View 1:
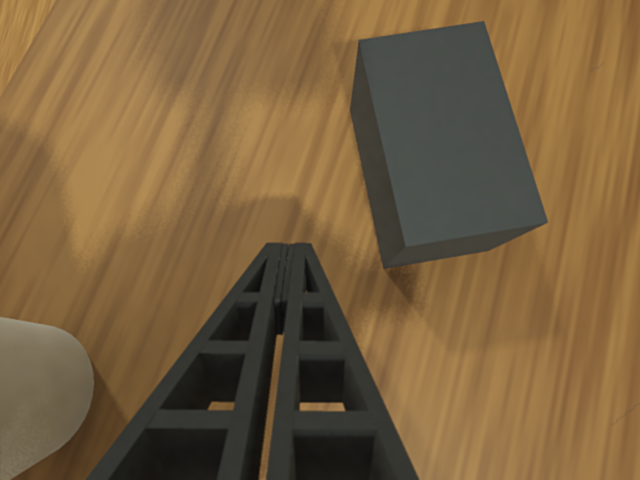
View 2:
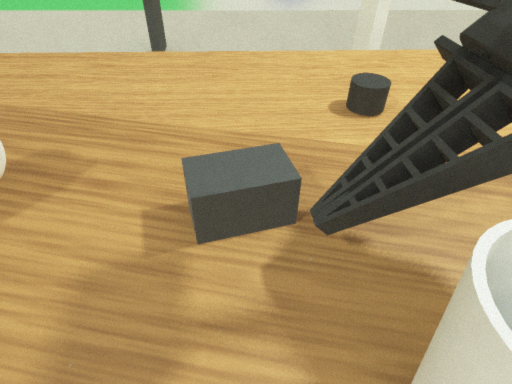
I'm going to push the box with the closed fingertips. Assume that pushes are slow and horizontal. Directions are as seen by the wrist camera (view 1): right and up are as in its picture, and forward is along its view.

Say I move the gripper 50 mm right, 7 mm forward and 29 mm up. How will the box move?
It slides, and turns counterclockwise by about 25° (seen from above).

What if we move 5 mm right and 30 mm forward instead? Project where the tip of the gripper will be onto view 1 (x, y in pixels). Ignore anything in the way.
(308, 255)

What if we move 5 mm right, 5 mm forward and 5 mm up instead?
(307, 242)

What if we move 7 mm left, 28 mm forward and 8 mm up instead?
(277, 234)

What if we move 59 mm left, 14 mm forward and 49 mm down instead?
(119, 400)
